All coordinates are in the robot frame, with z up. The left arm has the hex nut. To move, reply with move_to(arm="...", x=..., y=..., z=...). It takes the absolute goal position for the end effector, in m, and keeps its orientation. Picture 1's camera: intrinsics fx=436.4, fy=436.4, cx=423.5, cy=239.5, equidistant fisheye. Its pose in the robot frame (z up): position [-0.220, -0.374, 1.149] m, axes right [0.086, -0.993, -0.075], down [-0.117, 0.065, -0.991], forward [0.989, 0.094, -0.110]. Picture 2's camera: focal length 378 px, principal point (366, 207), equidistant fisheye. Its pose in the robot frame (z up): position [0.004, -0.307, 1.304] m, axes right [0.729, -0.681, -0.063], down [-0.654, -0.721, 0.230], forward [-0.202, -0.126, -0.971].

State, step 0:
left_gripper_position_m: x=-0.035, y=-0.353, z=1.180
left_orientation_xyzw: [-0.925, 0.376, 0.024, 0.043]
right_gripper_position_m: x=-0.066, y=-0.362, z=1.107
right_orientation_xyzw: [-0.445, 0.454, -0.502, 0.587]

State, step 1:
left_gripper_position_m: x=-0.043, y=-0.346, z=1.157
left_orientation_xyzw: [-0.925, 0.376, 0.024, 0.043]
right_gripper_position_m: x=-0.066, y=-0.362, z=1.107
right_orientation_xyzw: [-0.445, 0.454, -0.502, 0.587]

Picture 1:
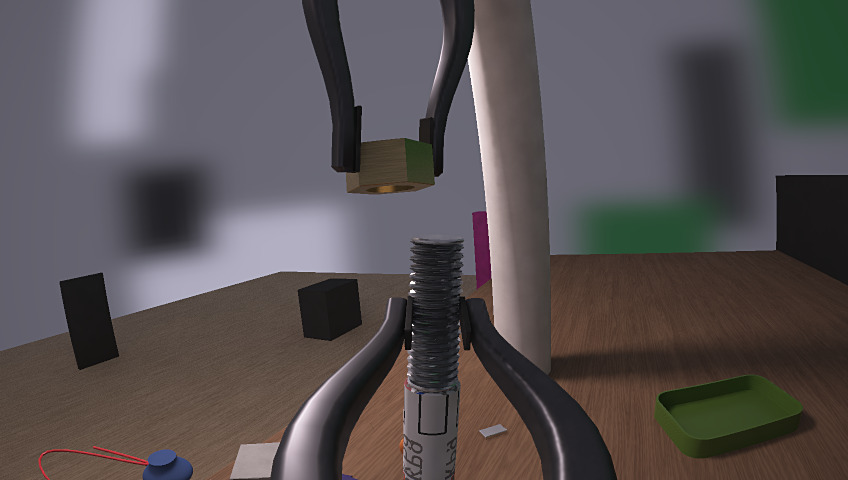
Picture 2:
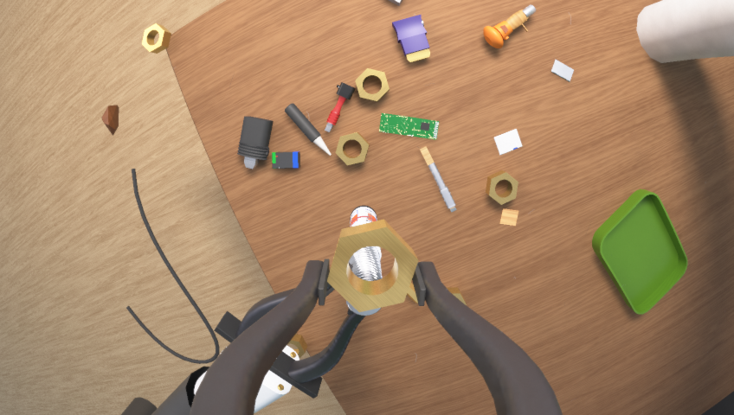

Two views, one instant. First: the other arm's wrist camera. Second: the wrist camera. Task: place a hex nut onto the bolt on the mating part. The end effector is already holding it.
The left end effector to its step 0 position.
move_to(arm="left", x=-0.035, y=-0.353, z=1.180)
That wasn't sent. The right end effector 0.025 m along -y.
move_to(arm="right", x=-0.066, y=-0.387, z=1.107)
